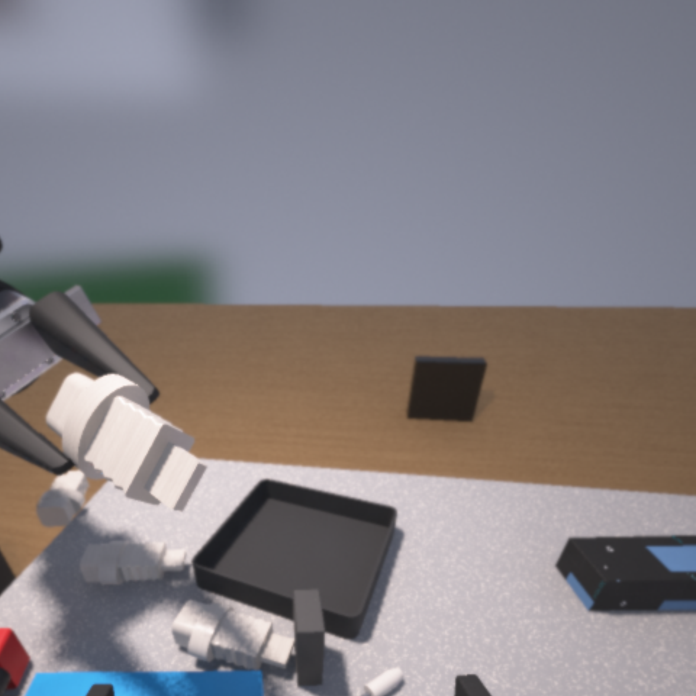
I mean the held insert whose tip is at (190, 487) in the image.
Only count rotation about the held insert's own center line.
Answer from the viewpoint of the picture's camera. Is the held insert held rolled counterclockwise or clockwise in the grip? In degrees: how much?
27° counterclockwise

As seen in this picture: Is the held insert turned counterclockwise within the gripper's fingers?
Yes

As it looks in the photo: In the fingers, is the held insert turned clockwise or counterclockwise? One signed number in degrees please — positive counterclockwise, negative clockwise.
27

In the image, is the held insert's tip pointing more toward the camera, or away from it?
Toward
